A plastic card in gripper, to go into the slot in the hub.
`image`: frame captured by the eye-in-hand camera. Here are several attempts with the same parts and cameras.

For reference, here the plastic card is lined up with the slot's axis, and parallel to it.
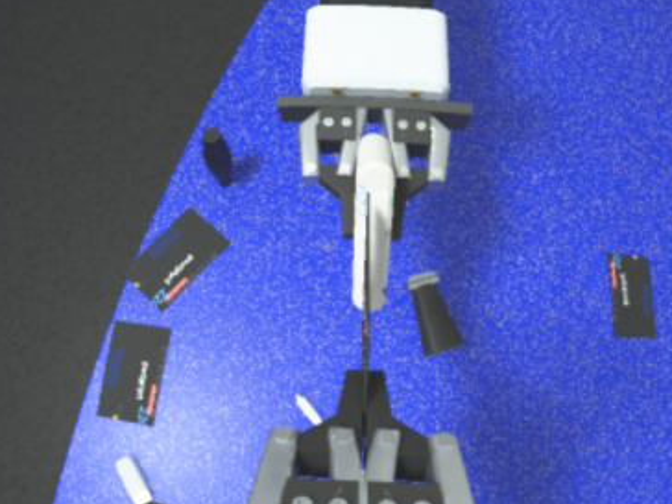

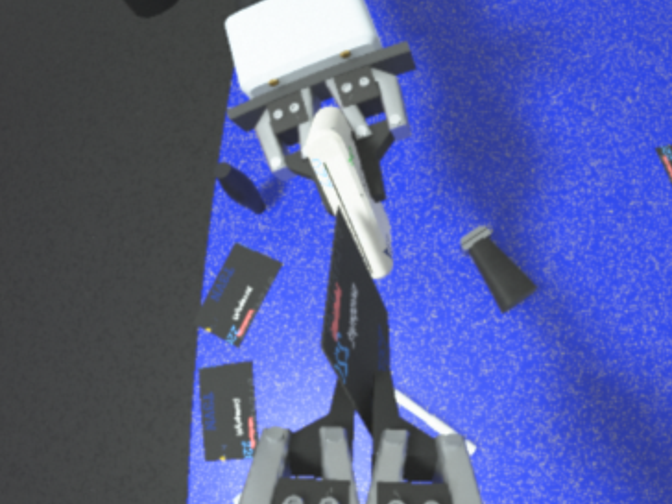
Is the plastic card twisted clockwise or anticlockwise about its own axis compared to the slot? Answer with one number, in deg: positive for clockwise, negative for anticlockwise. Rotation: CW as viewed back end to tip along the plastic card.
-1

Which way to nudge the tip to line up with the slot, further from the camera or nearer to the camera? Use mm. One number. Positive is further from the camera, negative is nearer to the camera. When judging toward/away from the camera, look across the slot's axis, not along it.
-14.0

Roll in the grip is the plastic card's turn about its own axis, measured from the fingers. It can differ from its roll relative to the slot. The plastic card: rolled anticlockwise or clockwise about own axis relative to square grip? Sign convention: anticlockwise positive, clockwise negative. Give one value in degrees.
24

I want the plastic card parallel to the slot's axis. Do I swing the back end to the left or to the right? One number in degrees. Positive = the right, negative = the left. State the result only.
0

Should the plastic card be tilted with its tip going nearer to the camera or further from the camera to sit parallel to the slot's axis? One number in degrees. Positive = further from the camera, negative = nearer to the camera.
-1
